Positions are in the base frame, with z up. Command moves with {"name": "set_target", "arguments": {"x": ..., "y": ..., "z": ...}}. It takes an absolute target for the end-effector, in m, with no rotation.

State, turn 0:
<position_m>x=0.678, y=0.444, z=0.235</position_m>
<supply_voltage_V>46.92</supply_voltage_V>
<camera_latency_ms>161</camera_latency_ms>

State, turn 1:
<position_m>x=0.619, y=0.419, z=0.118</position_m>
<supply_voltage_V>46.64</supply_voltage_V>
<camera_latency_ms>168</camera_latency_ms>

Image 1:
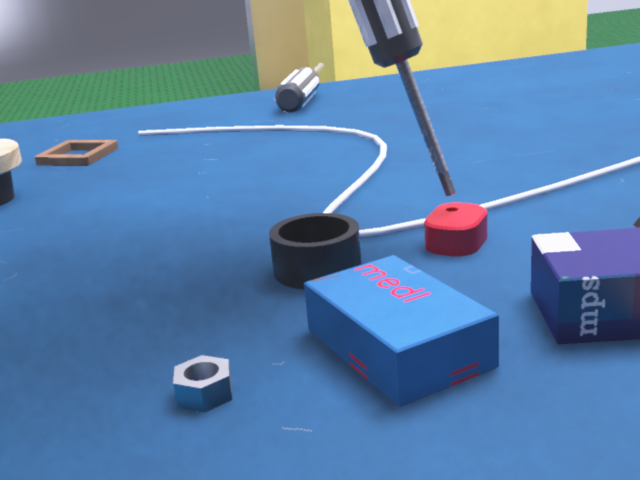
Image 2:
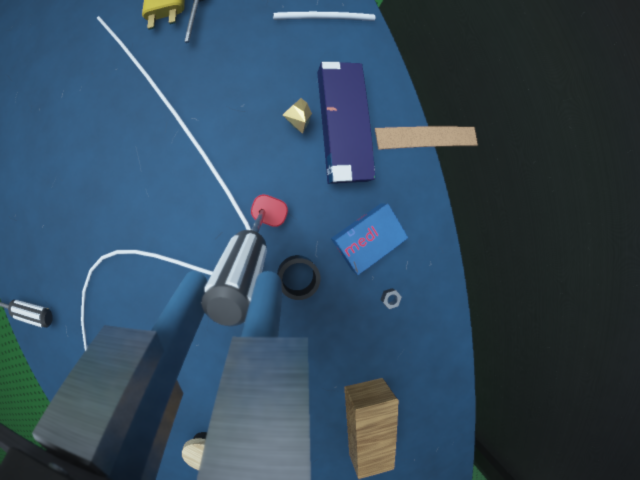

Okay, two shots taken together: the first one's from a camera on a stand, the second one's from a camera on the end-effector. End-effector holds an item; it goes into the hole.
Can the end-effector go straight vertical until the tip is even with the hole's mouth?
{"name": "set_target", "arguments": {"x": 0.619, "y": 0.419, "z": 0.111}}
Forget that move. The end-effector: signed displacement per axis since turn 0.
x=-0.059, y=-0.025, z=-0.117
